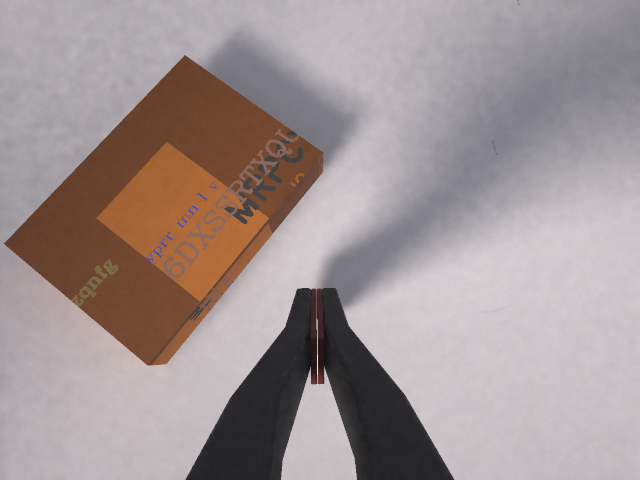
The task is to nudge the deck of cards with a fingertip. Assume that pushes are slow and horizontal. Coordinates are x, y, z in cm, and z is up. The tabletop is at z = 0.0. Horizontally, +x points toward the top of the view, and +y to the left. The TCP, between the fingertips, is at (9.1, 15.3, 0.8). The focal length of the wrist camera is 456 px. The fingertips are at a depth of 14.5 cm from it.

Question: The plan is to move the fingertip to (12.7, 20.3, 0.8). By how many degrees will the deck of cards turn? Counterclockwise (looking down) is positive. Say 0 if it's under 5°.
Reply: 0

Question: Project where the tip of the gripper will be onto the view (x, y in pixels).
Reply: (168, 199)

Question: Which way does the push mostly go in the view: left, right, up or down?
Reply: left

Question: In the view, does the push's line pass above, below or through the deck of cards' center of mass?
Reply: Through it
